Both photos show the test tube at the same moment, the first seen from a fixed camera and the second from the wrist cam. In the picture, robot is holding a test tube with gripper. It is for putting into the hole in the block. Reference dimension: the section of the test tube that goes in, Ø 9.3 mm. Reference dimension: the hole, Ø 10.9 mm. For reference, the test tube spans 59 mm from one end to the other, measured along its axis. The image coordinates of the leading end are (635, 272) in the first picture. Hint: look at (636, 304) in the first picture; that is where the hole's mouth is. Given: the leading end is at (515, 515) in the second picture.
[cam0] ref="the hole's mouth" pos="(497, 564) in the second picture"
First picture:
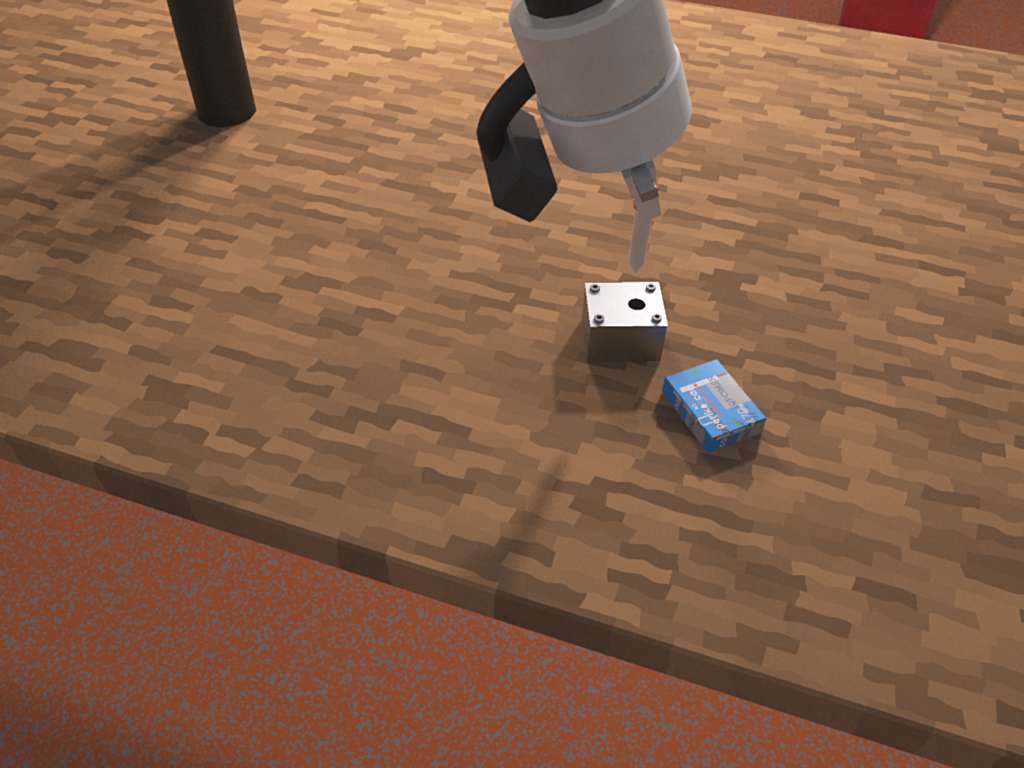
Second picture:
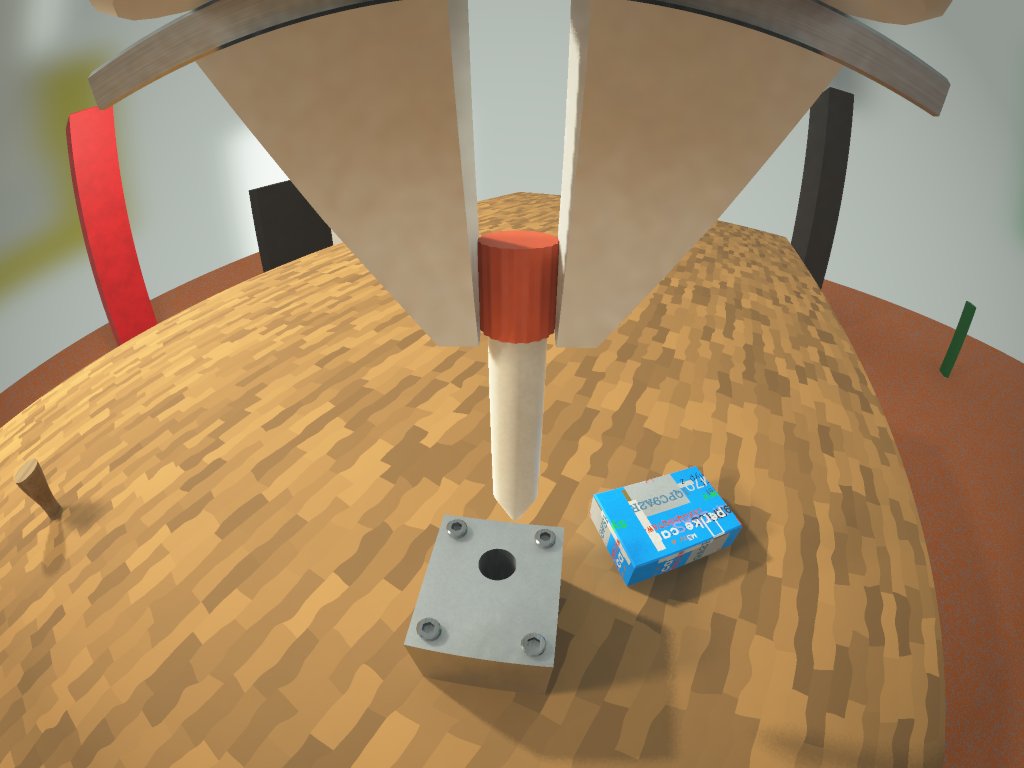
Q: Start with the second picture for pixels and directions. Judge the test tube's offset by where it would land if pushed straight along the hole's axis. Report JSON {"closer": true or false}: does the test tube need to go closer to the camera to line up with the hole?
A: {"closer": false}
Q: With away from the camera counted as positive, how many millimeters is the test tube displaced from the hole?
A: -5.9 mm
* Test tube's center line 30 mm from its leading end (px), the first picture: (641, 230)
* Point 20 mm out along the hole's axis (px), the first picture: (640, 279)
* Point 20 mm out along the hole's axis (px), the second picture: (495, 522)
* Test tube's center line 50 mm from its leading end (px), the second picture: (517, 300)
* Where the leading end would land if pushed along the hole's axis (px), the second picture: (514, 581)
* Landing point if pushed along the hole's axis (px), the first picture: (629, 310)
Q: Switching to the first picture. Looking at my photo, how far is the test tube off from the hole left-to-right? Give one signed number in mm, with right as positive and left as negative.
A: -3.8 mm
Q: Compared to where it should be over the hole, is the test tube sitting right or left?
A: left
